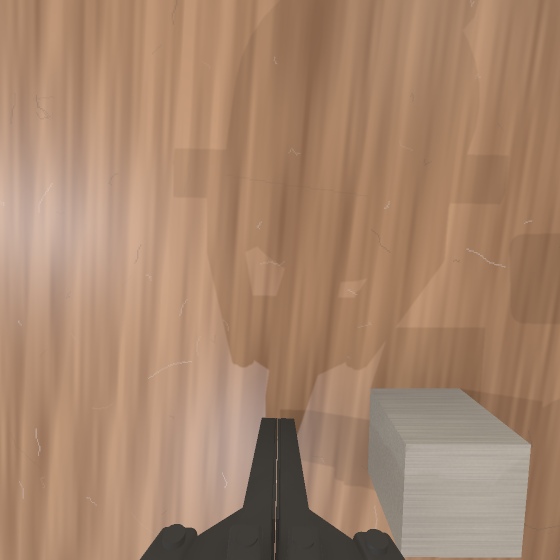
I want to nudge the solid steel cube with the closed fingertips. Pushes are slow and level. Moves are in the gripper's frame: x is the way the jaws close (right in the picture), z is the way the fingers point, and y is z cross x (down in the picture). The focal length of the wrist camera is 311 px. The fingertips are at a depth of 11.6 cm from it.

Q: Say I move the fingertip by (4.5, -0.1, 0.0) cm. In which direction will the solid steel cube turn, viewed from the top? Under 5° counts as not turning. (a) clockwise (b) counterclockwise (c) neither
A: c
